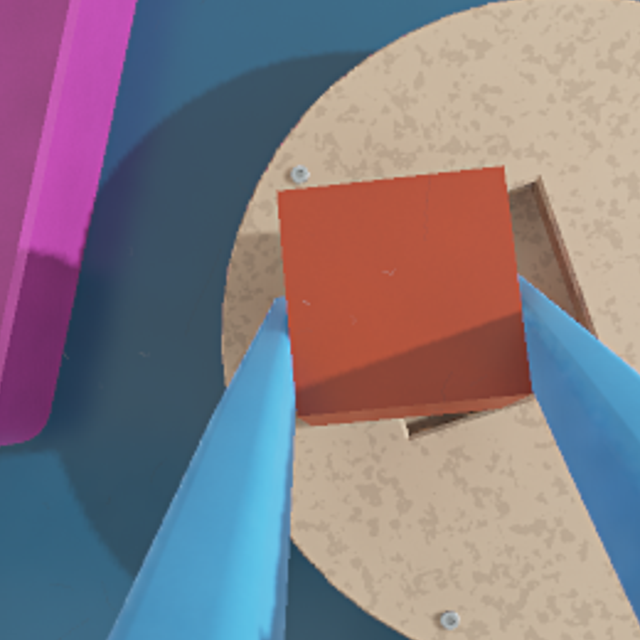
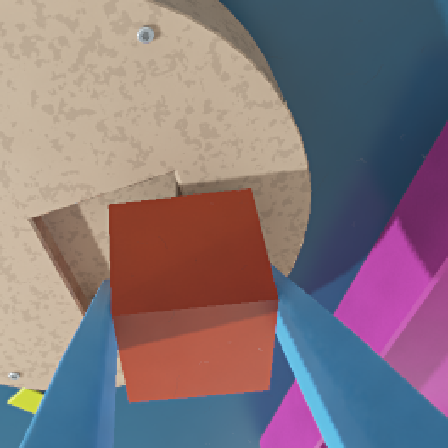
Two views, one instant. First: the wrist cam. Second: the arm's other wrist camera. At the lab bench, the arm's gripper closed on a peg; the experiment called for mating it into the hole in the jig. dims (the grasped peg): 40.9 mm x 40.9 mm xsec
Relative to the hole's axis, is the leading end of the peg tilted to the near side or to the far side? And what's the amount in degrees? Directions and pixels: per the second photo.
Near side, 5 degrees

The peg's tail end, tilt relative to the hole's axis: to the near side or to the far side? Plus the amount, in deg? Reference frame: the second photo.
Far side, 5 degrees

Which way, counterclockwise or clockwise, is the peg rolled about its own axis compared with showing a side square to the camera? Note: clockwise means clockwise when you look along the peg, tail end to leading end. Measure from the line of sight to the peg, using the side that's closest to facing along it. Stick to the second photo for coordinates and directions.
Clockwise

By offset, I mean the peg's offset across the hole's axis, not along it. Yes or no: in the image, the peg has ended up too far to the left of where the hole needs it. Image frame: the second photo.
No

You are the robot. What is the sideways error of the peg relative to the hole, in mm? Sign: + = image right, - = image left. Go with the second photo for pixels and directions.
+17.5 mm

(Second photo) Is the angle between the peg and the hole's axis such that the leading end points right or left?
Right

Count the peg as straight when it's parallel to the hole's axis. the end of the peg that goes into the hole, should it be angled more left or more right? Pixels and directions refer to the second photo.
left

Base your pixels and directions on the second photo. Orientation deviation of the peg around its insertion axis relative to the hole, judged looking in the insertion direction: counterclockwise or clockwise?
clockwise

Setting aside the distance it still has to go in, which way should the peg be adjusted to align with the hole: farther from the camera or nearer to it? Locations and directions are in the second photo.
Farther

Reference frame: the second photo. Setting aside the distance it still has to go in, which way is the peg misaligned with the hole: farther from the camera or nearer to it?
Nearer
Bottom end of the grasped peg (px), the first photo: (395, 324)
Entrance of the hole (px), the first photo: (473, 308)
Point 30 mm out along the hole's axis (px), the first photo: (487, 296)
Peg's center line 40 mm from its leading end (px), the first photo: (401, 291)
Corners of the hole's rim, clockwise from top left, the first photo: (345, 246), (537, 179), (605, 372), (409, 436)
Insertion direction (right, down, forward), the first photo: [0.10, 0.04, 0.99]
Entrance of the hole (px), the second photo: (126, 252)
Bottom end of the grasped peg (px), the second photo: (182, 247)
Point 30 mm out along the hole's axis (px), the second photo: (132, 320)
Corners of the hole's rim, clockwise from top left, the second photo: (31, 220), (174, 173), (212, 280), (86, 316)
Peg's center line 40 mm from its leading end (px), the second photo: (196, 351)
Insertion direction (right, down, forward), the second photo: [-0.05, -0.71, 0.70]
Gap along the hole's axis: 3.4 mm
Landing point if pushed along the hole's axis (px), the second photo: (180, 240)
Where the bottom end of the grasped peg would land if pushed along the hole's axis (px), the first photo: (395, 325)
